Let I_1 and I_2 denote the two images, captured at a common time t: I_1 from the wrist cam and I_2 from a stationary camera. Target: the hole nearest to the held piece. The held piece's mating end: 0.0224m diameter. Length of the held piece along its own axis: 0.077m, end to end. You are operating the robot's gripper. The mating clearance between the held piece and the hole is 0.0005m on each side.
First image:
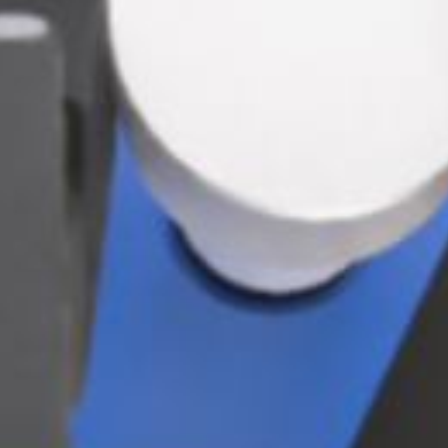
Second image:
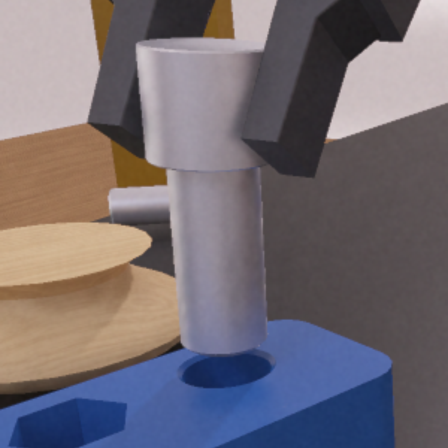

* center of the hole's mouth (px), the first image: (271, 197)
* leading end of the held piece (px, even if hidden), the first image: (277, 188)
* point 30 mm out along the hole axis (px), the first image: (295, 144)
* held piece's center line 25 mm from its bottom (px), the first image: (286, 143)
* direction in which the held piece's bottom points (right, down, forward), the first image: [0.00, 0.33, 0.94]
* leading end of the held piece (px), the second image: (225, 341)
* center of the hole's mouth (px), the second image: (227, 366)
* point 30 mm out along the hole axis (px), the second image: (215, 261)
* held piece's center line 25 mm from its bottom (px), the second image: (219, 253)
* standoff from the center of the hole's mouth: 7.3 mm
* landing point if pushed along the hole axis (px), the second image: (227, 366)
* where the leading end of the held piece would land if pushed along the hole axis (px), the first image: (272, 200)
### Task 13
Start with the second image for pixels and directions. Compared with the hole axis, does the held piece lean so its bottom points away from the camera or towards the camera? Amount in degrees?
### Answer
1 degree away
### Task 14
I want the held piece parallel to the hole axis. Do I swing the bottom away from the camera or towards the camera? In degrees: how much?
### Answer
1 degree towards
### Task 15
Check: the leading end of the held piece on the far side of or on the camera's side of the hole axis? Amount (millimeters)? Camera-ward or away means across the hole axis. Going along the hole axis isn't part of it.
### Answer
0.3 mm to the far side
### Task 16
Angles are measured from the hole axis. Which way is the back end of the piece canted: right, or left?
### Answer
It's canted right.
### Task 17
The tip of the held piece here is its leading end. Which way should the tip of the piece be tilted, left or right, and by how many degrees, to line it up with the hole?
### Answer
Right, 2 degrees
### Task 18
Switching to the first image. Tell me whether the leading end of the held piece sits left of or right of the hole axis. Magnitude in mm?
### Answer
0.0 mm
